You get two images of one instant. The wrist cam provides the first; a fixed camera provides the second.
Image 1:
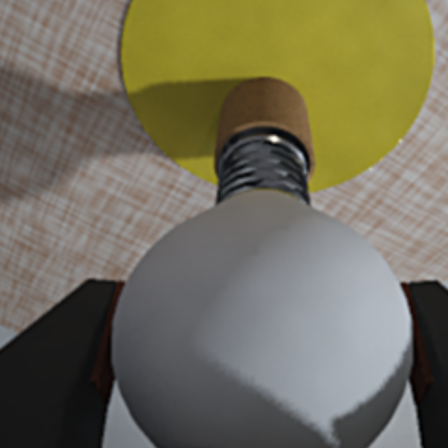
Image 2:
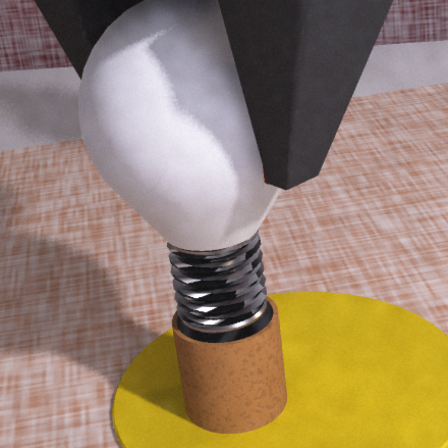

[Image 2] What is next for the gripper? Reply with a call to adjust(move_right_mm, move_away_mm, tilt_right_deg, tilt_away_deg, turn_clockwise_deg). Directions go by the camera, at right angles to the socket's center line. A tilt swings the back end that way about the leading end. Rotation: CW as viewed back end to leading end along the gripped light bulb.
adjust(0.3, -0.2, 0, 0, 0)
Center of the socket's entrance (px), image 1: (264, 165)
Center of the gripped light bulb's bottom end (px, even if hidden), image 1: (263, 169)
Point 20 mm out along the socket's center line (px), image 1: (264, 209)
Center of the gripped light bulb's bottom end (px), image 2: (223, 310)
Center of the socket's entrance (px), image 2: (224, 316)
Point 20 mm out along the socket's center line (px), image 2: (216, 253)
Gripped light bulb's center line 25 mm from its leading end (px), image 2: (212, 231)
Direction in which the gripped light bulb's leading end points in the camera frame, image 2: [0.10, 0.88, 0.46]
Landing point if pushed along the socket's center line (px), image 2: (223, 315)
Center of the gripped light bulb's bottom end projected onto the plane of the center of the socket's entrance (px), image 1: (263, 165)
